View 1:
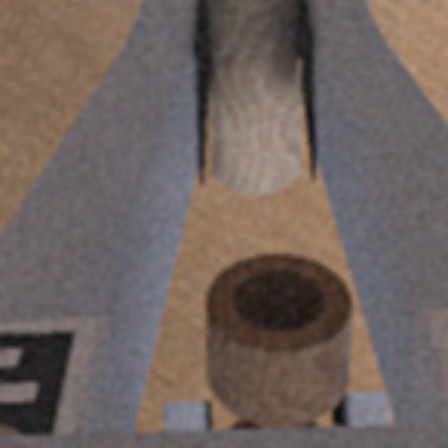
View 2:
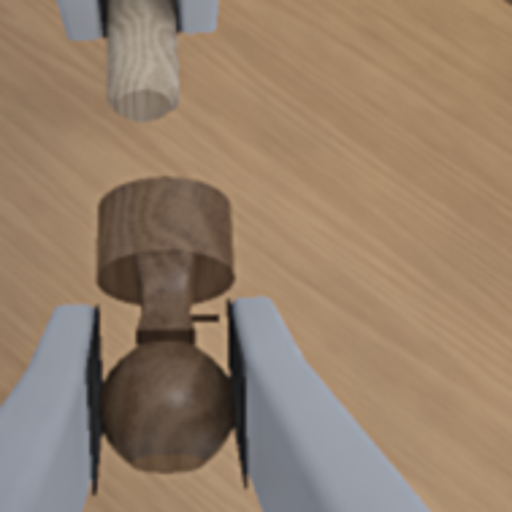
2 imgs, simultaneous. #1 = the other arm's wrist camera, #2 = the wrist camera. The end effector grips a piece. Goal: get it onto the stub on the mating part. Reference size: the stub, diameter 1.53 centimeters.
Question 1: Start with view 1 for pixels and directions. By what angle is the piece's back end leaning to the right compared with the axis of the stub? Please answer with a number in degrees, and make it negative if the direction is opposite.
-2
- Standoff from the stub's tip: 24.9 mm
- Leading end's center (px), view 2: (164, 209)
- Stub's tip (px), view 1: (257, 177)
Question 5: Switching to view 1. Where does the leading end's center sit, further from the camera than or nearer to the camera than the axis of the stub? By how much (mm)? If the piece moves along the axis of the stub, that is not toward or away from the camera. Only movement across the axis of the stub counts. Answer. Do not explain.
Further, 0.7 mm
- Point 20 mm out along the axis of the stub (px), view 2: (146, 187)
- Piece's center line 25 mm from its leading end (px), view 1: (277, 412)
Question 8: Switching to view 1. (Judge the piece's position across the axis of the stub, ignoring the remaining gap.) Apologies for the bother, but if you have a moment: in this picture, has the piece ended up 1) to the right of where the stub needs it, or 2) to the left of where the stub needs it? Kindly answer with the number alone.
1
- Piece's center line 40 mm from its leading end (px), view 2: (167, 408)
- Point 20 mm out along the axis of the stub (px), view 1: (259, 278)
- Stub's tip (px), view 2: (144, 106)
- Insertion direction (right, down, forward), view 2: [-0.04, -0.85, 0.53]
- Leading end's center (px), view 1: (278, 299)
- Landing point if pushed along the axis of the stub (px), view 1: (276, 175)
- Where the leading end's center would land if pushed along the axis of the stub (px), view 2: (160, 107)
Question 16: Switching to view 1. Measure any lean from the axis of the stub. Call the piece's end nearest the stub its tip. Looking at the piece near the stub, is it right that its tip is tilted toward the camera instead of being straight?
Yes
